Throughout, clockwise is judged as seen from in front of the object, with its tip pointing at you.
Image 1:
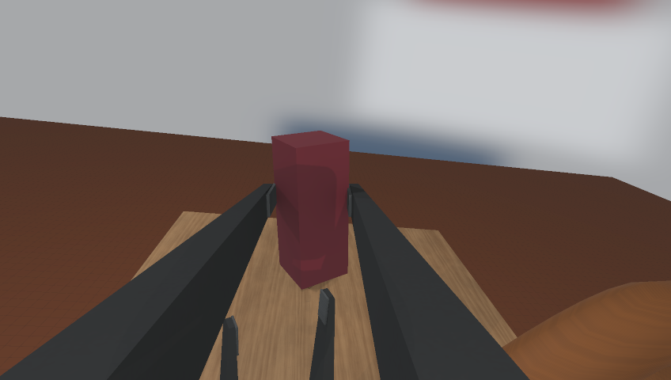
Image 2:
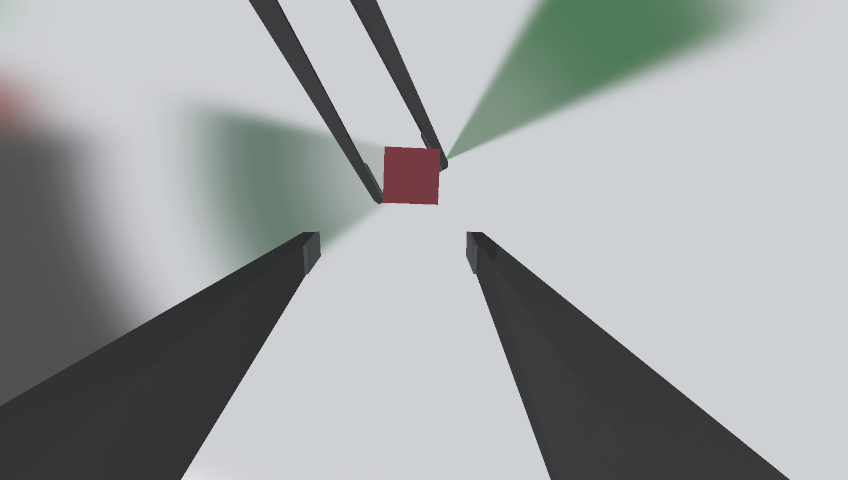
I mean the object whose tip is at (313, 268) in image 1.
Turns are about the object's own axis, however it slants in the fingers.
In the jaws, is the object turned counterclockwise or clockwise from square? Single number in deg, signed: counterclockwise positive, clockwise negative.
-30

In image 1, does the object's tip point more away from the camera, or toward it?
away
